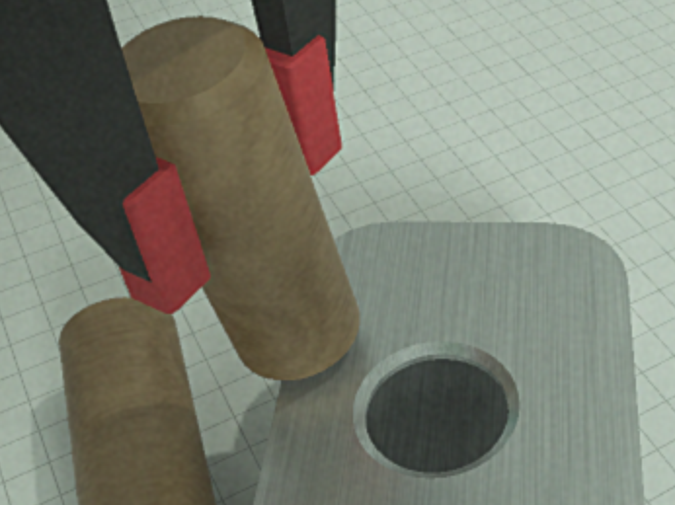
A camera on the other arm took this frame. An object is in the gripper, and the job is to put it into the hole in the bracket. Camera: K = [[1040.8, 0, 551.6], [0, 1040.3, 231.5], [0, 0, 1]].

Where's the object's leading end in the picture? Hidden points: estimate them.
[300, 334]

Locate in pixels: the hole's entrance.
[436, 405]

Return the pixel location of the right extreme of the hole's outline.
[506, 391]

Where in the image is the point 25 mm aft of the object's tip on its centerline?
[259, 240]

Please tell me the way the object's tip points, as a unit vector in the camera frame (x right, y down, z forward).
[0.08, 0.66, 0.75]

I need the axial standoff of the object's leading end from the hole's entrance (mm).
1 mm

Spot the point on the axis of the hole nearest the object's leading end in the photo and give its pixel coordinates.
[436, 401]

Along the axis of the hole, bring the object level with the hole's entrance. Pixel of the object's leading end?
[302, 338]

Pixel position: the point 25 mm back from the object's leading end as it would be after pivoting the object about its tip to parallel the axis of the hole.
[276, 232]

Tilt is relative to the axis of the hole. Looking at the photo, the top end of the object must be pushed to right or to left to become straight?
right

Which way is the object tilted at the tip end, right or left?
Right

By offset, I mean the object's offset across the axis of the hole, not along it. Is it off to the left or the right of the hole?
left

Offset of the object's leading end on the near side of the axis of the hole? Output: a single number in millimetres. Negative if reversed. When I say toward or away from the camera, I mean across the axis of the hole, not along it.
-20

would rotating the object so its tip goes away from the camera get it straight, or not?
no

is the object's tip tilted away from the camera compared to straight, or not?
yes
